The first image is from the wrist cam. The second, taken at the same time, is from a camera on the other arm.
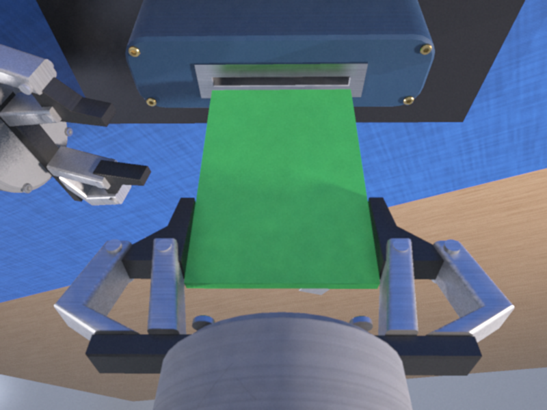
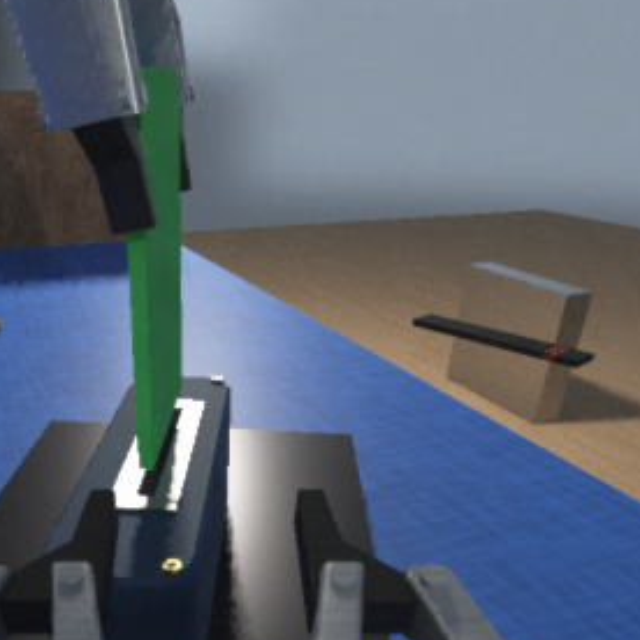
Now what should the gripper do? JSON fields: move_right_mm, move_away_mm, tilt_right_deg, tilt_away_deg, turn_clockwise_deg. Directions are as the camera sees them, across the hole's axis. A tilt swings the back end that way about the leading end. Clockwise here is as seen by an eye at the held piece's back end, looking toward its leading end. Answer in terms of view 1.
{"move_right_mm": -0.1, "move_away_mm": -0.3, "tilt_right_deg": 0, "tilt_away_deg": 0, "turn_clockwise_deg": 0}
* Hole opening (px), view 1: (280,81)
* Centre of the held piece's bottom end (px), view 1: (281,93)
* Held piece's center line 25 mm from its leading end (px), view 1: (281,134)
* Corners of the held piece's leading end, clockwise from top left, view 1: (212,89), (350,88), (349,96), (213,96)
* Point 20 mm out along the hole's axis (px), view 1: (280,113)
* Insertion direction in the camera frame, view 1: [0.01, -0.83, 0.56]
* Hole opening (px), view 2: (162,446)
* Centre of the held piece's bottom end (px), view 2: (162,423)
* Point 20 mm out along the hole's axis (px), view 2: (160,383)
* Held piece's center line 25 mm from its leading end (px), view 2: (160,341)
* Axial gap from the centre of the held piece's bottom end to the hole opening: 7.2 mm
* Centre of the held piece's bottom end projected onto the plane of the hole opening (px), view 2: (163,445)
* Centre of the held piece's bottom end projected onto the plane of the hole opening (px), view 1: (281,82)
